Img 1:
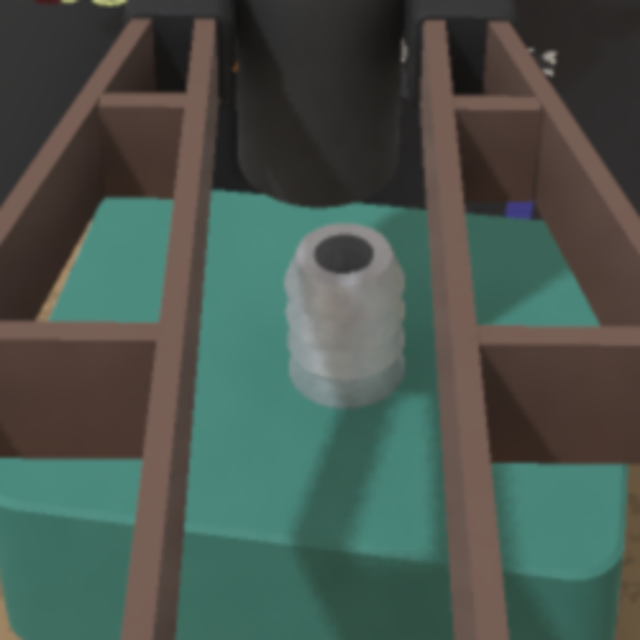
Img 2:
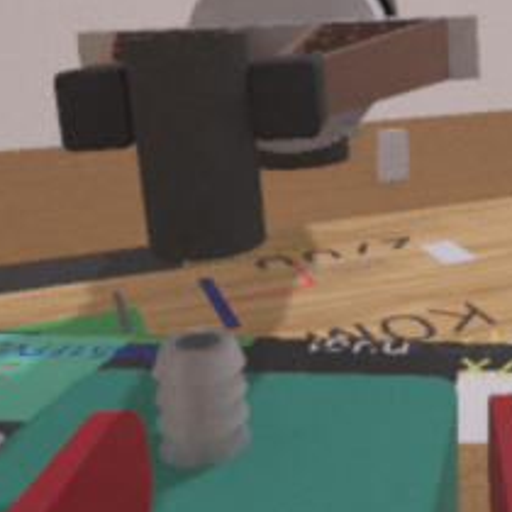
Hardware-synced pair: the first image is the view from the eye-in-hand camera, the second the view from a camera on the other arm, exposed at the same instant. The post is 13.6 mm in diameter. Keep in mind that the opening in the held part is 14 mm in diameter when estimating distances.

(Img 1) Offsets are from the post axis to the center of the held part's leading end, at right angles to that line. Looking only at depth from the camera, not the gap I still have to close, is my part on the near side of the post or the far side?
It's on the near side.

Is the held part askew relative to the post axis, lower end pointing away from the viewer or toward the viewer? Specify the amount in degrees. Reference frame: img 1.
Away, 1.3°

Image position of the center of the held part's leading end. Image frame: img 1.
(318, 158)

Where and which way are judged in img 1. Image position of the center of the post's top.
(343, 253)

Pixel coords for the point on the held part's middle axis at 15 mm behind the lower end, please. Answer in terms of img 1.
(319, 43)

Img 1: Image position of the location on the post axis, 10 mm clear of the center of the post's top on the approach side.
(342, 183)

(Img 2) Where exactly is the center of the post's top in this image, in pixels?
(197, 341)

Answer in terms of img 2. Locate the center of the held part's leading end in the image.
(209, 246)

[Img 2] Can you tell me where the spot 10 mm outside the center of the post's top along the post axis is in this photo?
(192, 278)

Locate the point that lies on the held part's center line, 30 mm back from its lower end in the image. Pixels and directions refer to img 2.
(187, 45)

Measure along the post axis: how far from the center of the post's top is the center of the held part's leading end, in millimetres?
14.6 mm

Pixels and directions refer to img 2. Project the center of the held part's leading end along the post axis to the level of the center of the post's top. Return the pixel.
(216, 336)

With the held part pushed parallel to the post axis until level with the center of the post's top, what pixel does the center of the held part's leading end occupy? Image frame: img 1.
(321, 262)
